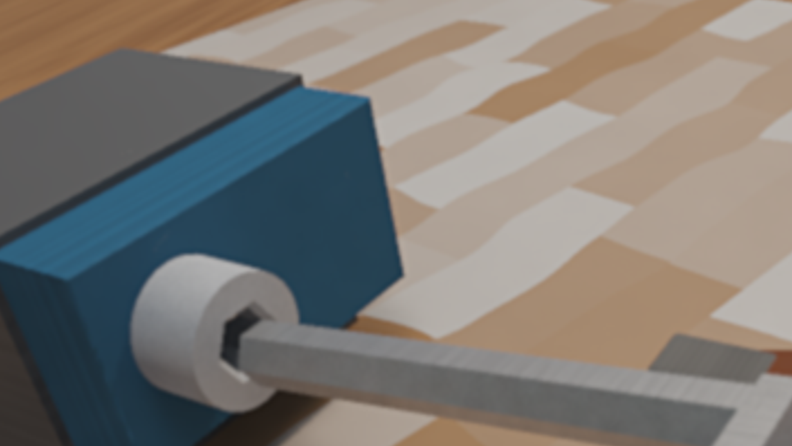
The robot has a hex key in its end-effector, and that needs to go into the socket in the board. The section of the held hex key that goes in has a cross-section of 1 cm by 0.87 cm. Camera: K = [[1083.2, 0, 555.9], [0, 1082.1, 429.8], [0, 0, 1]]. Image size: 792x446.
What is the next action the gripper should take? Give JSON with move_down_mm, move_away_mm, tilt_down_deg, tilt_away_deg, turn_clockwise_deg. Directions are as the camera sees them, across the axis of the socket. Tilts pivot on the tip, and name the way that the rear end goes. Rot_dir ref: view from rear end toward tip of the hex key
{"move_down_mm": -1.1, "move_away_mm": 0.8, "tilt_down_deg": 6, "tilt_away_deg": 4, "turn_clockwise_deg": -1}
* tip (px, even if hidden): [258, 352]
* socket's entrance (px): [248, 342]
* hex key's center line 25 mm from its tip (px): [387, 372]
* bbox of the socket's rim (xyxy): [225, 310, 271, 373]
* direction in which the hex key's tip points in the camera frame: [-0.86, -0.15, 0.49]
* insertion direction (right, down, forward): [-0.86, -0.25, 0.44]
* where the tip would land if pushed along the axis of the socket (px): [243, 348]
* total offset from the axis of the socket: 1.4 mm
